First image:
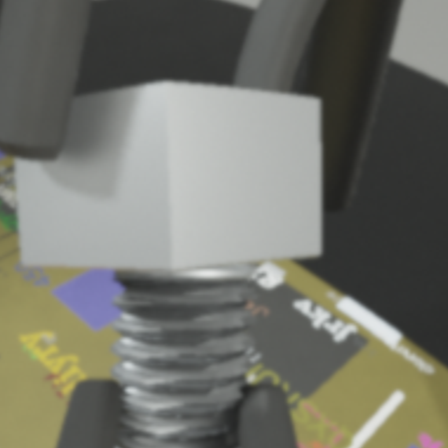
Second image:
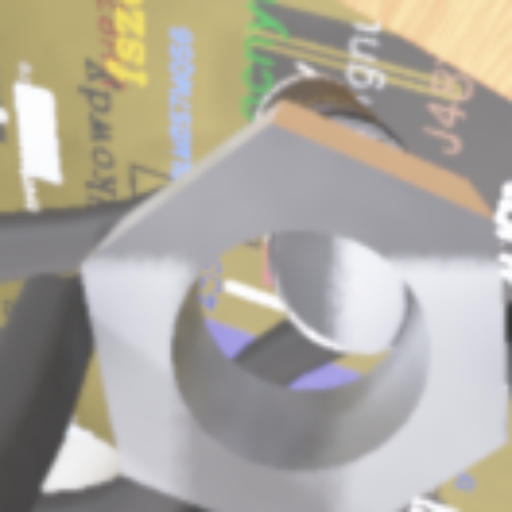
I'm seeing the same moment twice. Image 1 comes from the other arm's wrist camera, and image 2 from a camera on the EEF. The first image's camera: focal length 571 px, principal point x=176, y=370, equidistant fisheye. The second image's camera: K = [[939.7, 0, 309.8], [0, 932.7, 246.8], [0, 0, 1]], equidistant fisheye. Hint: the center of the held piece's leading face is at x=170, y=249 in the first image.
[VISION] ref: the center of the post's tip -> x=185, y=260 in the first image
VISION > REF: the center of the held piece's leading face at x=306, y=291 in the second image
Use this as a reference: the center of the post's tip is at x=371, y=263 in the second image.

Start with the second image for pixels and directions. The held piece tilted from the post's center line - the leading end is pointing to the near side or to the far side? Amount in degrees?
2 degrees to the far side

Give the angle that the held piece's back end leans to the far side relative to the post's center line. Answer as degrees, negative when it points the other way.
-2
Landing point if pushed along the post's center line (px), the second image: x=305, y=285
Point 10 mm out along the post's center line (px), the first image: x=186, y=198
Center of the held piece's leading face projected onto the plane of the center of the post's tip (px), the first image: x=170, y=264

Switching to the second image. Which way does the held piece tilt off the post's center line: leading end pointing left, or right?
Right
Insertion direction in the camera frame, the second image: [-0.06, -0.27, 0.96]
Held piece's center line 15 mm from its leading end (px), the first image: x=166, y=146

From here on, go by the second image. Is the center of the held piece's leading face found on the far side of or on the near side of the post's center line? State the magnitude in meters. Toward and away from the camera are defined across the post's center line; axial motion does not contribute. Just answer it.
0.000 m

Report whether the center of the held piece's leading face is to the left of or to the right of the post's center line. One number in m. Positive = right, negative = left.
-0.008
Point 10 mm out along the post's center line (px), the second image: x=382, y=290
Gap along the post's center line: 0.002 m
